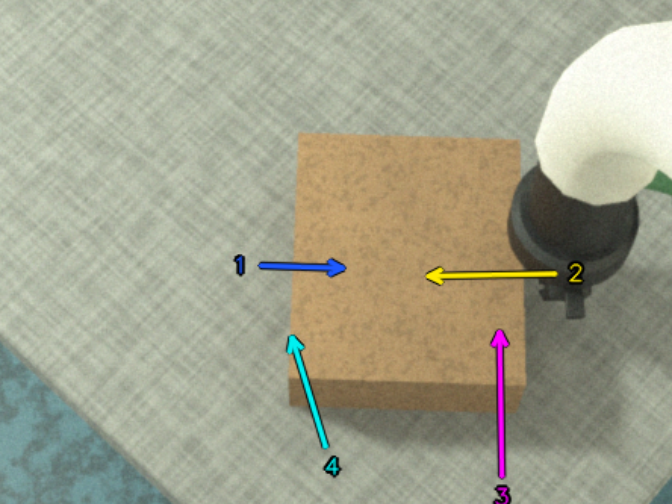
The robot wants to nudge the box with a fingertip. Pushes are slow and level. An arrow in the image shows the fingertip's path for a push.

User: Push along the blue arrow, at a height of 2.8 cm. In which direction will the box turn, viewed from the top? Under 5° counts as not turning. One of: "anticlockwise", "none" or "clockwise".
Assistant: none
